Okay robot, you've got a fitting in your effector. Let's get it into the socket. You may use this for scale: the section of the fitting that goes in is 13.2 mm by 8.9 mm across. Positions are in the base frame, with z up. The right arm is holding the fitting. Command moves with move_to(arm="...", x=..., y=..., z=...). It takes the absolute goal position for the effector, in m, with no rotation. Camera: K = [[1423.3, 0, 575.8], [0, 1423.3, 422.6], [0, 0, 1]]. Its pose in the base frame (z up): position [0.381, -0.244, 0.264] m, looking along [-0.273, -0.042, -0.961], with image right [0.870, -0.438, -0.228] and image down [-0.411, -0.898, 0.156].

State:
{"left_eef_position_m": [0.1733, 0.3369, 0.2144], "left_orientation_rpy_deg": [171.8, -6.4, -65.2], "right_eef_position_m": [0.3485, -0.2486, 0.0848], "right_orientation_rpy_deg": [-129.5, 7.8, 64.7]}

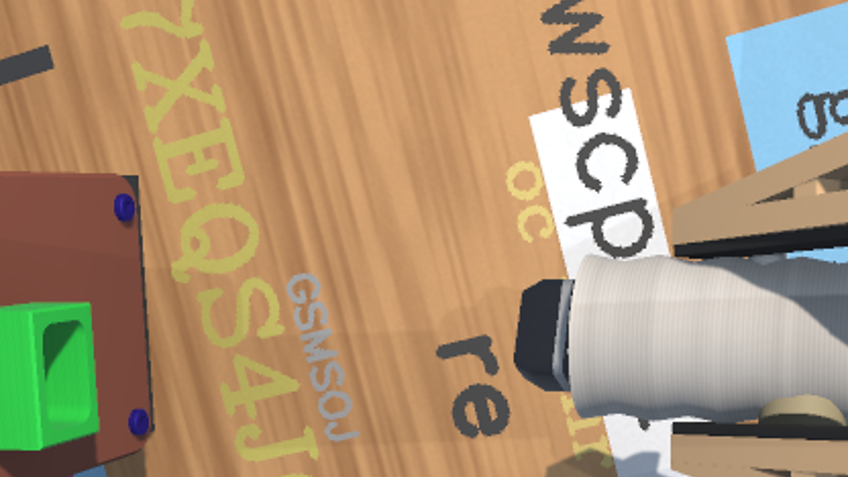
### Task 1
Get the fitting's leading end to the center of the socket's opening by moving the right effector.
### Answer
move_to(arm="right", x=0.2849, y=-0.2247, z=0.0842)

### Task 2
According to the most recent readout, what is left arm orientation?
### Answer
[171.8, -6.4, -65.2]
